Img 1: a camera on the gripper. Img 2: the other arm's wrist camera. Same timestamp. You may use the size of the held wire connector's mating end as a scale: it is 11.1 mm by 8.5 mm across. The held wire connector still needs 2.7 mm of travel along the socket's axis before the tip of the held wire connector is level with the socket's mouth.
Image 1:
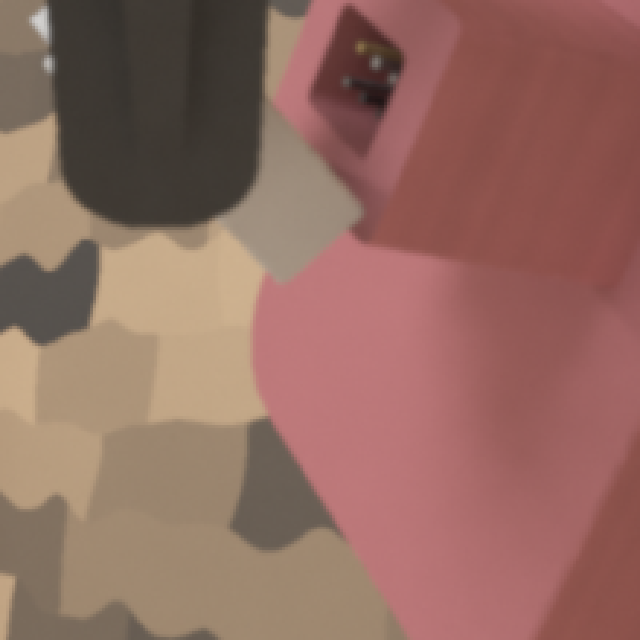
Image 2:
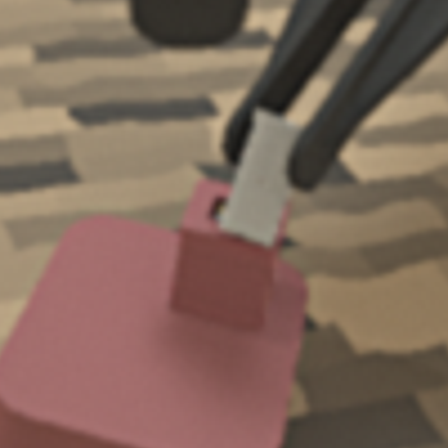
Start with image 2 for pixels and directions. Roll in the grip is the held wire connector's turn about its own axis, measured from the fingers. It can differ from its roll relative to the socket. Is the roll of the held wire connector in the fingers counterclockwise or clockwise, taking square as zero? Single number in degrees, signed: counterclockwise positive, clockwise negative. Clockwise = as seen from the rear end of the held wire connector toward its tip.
27
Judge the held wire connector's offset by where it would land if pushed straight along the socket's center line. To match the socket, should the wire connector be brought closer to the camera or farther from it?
Farther
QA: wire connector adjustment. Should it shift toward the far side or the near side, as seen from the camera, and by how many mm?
Far side, 11 mm
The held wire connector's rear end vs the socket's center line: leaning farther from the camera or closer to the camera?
farther
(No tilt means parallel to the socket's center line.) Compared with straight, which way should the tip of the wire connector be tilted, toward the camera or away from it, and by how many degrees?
Away from the camera, 32°
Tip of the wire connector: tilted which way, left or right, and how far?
9° to the left
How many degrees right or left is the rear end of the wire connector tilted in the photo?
9° right.
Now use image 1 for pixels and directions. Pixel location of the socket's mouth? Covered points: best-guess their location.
(354, 79)
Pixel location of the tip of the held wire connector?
(292, 212)
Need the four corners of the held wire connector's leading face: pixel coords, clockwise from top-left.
(220, 212), (300, 140), (369, 213), (283, 290)
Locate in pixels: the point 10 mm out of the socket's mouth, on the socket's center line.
(240, 54)
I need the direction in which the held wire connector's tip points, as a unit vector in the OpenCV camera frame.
[0.55, 0.58, 0.60]
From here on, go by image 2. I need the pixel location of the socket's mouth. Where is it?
(237, 212)
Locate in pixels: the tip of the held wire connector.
(245, 235)
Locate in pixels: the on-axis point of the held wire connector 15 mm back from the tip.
(269, 165)
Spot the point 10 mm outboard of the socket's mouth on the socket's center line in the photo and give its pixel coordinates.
(244, 174)
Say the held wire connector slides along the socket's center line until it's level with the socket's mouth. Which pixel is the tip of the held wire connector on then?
(243, 245)
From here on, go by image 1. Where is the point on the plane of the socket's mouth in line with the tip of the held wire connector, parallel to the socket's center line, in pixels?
(323, 218)
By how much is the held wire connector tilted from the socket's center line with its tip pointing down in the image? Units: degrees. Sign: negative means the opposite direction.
27
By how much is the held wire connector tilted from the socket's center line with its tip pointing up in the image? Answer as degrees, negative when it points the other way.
-27
